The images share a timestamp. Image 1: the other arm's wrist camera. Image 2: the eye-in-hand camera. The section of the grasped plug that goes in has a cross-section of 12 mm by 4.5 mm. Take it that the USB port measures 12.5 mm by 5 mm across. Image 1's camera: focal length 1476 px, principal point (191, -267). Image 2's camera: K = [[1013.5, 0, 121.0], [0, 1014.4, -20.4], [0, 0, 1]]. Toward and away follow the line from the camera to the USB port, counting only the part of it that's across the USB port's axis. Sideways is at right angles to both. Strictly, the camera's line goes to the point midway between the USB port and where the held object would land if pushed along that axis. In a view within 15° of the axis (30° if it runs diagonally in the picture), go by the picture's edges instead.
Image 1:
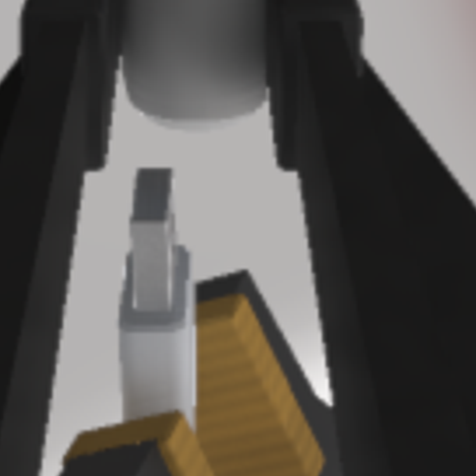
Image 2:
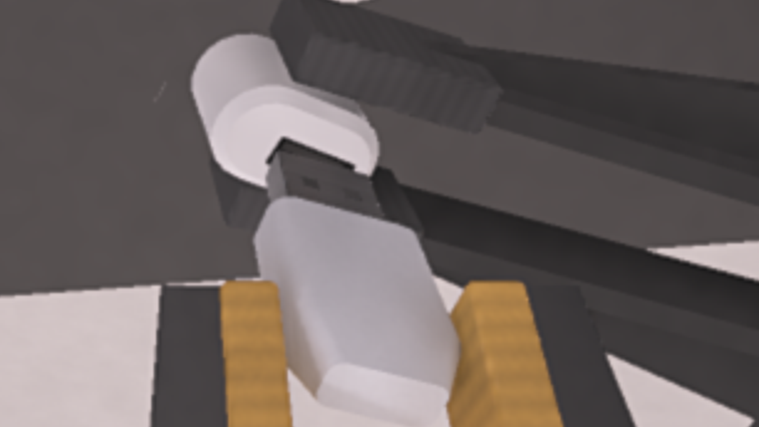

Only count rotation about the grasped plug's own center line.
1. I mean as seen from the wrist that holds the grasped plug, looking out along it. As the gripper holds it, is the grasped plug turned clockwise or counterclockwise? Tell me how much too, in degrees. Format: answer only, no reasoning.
17° clockwise

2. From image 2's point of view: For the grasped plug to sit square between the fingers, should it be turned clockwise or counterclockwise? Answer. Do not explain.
Counterclockwise

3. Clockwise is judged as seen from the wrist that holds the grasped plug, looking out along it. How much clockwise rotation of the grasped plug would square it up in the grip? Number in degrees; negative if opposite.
-17

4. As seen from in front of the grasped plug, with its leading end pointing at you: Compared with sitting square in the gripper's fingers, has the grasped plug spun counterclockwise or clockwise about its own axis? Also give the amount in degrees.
17° counterclockwise
